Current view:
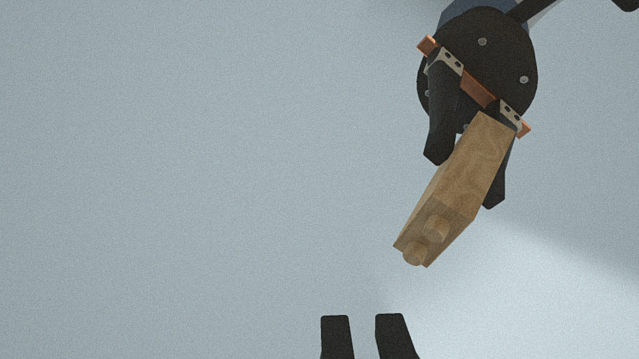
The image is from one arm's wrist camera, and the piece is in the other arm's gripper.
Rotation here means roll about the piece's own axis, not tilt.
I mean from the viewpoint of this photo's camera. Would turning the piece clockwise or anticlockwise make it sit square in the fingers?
Clockwise
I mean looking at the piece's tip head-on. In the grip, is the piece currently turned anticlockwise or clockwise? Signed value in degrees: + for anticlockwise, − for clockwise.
+17
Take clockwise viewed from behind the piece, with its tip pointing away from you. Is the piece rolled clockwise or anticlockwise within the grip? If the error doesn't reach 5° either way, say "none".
Clockwise
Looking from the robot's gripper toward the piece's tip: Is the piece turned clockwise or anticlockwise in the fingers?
Clockwise
